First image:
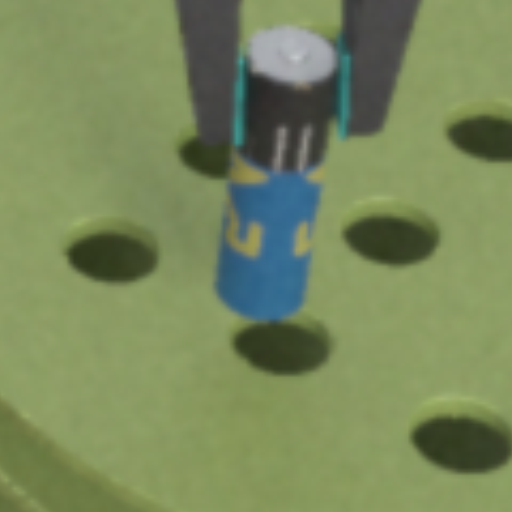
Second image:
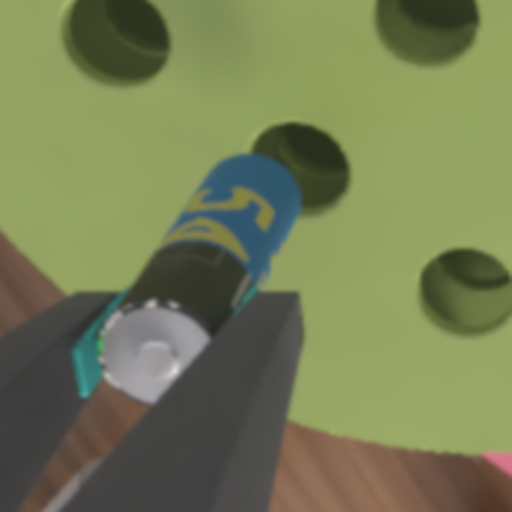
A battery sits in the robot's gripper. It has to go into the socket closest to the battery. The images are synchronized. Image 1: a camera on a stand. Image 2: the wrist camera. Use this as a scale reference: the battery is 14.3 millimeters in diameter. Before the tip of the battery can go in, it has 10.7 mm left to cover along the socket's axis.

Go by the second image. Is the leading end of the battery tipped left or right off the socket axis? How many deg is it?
Left, 3°
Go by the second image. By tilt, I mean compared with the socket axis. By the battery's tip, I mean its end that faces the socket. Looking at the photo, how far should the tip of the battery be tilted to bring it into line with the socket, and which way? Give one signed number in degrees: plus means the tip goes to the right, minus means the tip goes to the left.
3°
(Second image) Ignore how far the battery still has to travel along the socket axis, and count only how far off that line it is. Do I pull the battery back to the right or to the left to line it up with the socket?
right
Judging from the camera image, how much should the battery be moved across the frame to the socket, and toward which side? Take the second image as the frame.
4.1 mm toward the right
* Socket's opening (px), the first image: [281, 338]
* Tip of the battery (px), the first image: [259, 291]
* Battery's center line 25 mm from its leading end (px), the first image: [275, 175]
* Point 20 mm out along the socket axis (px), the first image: [289, 248]
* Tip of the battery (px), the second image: [252, 197]
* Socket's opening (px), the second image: [297, 170]
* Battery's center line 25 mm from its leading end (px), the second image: [210, 267]
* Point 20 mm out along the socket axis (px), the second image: [264, 221]
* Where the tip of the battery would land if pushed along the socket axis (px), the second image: [270, 171]
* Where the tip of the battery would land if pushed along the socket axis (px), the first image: [255, 339]
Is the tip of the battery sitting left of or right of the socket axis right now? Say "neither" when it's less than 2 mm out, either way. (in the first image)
Left
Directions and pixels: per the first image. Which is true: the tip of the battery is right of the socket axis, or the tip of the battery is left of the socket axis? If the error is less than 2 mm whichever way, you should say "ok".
Left
